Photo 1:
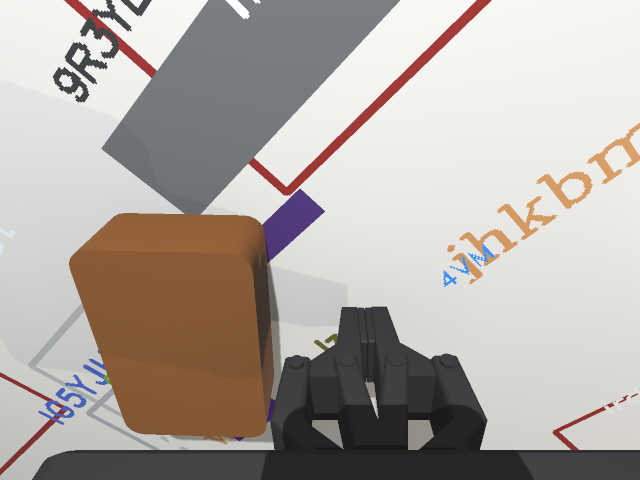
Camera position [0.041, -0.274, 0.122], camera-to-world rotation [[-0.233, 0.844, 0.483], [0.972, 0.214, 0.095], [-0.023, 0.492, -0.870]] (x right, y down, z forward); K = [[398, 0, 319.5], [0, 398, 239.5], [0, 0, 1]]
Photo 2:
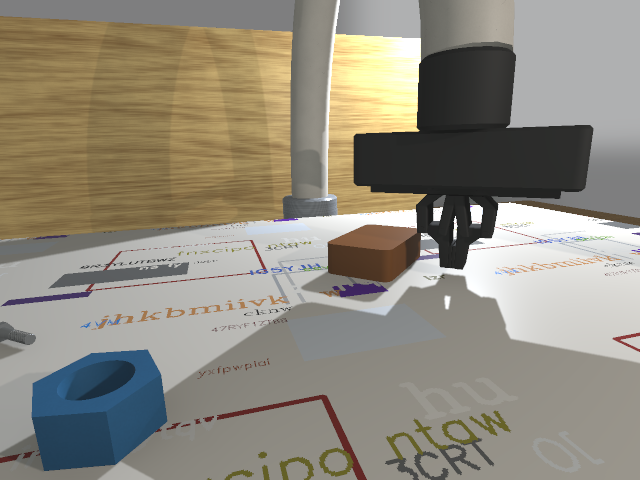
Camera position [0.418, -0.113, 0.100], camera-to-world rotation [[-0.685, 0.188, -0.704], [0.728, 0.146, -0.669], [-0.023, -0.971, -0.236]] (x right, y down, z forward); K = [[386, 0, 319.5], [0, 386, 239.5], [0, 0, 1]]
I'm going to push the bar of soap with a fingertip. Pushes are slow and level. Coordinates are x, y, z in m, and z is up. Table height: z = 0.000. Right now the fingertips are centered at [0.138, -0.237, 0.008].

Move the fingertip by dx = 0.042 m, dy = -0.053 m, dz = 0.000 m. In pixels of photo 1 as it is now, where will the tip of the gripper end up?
[211, 377]

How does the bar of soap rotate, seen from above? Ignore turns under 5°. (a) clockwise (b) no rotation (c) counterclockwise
a
